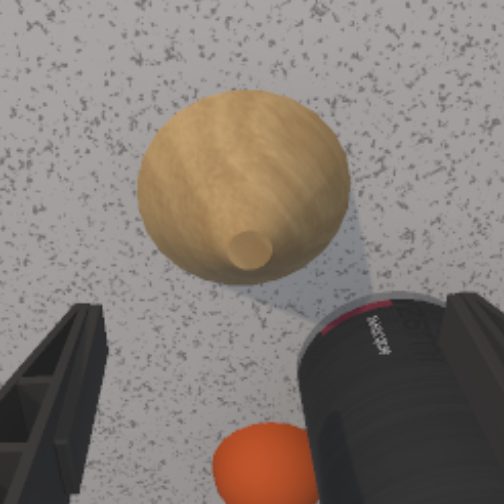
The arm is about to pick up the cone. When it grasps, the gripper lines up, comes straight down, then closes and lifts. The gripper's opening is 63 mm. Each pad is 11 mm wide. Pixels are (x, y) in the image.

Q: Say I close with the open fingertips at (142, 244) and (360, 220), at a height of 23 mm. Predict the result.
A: It slips out of the fingers as they lift.
